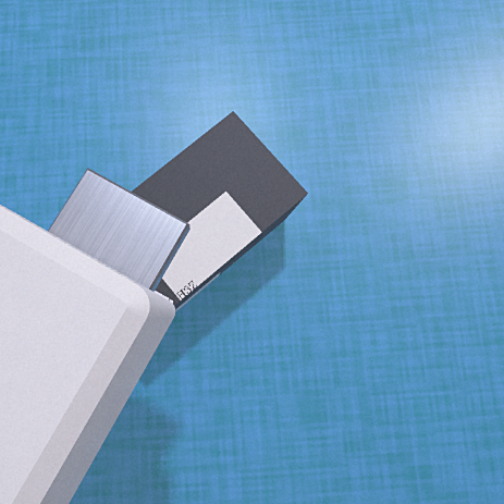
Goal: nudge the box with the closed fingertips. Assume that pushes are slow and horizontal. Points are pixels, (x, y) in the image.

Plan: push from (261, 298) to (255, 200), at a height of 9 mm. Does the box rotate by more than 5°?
Yes.
